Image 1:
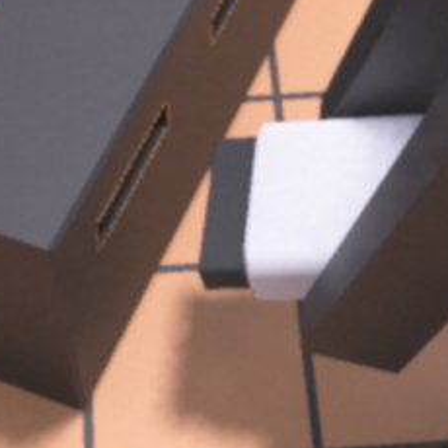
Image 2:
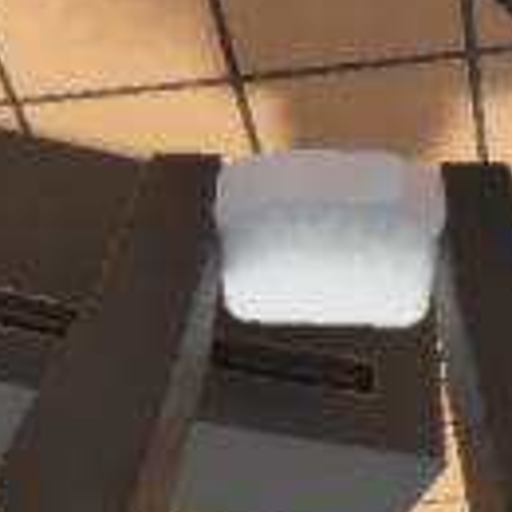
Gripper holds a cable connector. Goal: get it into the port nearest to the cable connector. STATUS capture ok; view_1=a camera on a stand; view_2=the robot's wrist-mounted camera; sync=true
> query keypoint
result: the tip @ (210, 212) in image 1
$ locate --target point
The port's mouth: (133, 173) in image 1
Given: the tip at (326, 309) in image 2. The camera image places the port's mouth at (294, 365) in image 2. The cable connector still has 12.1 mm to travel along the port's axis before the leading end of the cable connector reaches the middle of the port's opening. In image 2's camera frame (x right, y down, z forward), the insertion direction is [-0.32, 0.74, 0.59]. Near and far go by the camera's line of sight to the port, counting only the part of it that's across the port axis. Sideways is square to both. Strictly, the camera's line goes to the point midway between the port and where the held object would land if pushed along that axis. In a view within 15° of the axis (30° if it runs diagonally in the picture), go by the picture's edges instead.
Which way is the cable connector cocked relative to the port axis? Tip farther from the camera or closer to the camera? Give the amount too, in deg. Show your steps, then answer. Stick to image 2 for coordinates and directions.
Tip at (326, 309)
30 mm back along its center line: (329, 204)
If it were straight, that would be at (403, 168)
The difference has a component of 54.5 px closer to the camera
At about 6.09 px/mm, that's 54.5 / 6.09 = 8.9 mm
Its rear end leans asin(8.9 / 30) = 17° that way, so its tip points farther from the camera
Final answer: Farther, 17°
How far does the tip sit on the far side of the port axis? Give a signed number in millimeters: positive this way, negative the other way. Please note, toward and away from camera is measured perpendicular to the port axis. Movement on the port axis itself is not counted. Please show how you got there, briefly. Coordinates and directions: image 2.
Image 2: tip at (326, 309), port at (294, 365)
Image 1: tip at (210, 212), port at (133, 173)
Let g be the gap along the axis, d the offset away from image 2's camera, and s the offset to the right in image 2
s ≈ 0.1 mm
In image 2 it looks 8.8 mm out along the axis: 0.59 g + 0.81 d = 8.8
In image 1 it looks 11.9 mm out along the axis: 0.96 g + 0.17 d - 0.24 s = 11.9
Solving: g = 12.1 mm, d = 2.1 mm
Final answer: 2.1
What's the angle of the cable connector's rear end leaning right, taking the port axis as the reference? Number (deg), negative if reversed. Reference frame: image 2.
-10
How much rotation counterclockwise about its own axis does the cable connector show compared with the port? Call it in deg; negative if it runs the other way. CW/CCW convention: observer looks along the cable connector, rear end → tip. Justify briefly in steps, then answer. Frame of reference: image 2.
Across its tip, its midline runs from (239, 305) to (413, 311)
Matched to the port, that would run from (239, 305) to (413, 311)
So it's rolled about 0°
Final answer: 0
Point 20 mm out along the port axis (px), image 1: (264, 217)
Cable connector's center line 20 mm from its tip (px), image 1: (351, 206)
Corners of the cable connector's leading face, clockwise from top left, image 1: (215, 135), (223, 158), (205, 292), (196, 271)
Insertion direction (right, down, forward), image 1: [-0.93, -0.30, 0.22]
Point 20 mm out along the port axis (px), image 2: (338, 286)
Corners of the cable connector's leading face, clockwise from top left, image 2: (240, 287), (413, 293), (413, 329), (238, 323)
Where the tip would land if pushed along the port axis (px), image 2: (300, 356)
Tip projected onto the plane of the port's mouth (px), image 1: (131, 185)
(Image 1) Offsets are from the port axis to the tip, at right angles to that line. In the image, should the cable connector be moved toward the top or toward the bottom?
Top
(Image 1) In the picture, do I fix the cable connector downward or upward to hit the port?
Fix it upward in the picture.
